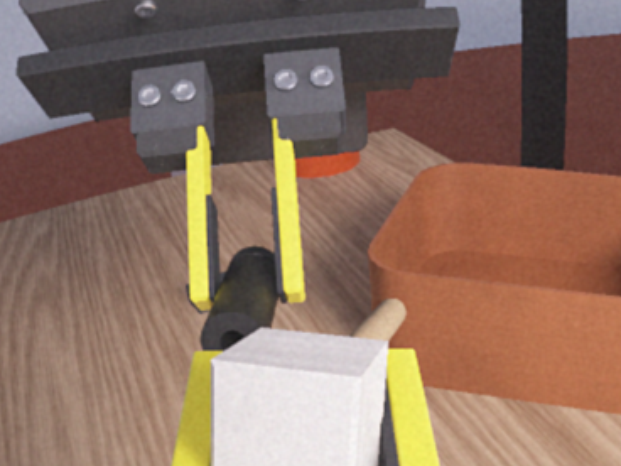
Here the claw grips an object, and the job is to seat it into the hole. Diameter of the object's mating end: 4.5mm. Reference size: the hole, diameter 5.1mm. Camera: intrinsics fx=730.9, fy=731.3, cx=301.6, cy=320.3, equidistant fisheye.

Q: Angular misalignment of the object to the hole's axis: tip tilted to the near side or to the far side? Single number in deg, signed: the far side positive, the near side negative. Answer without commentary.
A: +14
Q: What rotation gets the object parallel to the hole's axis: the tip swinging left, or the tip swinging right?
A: Left
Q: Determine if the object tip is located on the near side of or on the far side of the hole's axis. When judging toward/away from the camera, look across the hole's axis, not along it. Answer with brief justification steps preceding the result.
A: Tip at (392, 311), hole at (233, 342)
Gap along the axis ≈ 10.7 mm
Pushed straight in, it lands at (390, 284)
Its miss has a component of 79.6 px to the near side
Scale that way ≈ 4.98 px/mm
Offset = 79.6 / 4.98 = 16.0 mm
So: Near side
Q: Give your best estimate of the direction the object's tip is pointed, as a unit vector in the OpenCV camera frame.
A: [0.27, -0.20, 0.94]
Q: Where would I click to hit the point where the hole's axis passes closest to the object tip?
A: (223, 372)
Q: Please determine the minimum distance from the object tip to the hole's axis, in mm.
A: 30.9
